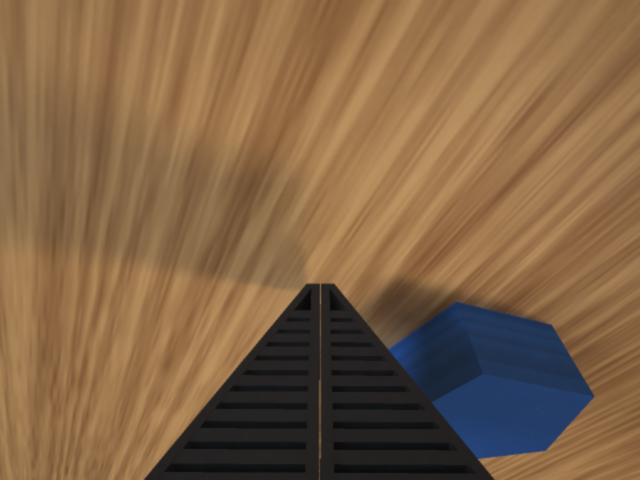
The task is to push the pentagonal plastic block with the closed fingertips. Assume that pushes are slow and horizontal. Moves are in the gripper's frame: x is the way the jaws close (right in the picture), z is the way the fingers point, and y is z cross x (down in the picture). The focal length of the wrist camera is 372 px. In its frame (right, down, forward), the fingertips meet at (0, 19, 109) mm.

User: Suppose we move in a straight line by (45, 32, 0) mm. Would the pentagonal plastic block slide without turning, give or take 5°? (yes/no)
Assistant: yes

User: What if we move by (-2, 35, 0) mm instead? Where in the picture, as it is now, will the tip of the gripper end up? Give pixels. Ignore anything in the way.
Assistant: (315, 370)

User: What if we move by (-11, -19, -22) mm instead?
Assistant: (267, 323)

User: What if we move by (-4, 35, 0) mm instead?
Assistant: (308, 370)
